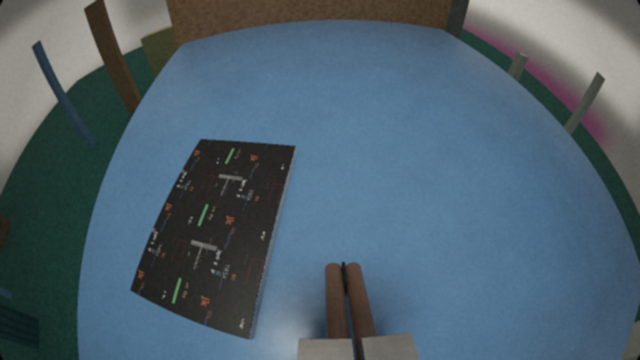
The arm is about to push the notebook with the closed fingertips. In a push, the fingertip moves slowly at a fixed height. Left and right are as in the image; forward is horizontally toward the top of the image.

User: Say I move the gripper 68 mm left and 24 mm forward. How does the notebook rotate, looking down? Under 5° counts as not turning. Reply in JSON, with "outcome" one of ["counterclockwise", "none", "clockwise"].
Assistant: {"outcome": "none"}

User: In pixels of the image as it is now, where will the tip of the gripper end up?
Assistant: [239, 229]

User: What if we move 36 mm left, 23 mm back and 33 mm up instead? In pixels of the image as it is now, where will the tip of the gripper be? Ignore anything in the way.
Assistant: [271, 298]
